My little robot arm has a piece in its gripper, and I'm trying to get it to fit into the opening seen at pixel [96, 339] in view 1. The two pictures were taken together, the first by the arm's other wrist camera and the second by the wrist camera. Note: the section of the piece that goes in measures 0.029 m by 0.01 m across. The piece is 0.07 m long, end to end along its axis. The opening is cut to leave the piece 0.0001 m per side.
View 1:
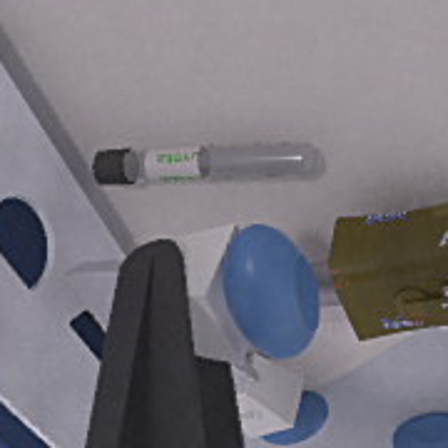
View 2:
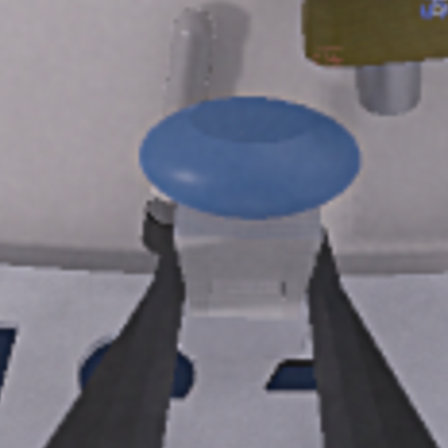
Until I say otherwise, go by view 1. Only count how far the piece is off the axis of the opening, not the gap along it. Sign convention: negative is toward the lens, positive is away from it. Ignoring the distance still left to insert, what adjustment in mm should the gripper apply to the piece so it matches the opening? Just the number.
13.7
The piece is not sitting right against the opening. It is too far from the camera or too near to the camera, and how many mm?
Too near to the camera, by 13.7 mm.
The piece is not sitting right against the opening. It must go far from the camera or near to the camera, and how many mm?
Far from the camera, by 13.7 mm.
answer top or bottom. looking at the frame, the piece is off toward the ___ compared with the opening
top
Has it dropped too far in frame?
No
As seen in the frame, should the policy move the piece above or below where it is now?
Below
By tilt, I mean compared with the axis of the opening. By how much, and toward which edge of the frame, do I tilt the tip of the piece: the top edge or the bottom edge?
3° toward the bottom edge
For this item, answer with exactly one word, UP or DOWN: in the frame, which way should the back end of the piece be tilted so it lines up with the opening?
UP
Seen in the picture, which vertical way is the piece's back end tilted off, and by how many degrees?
Down, 3°
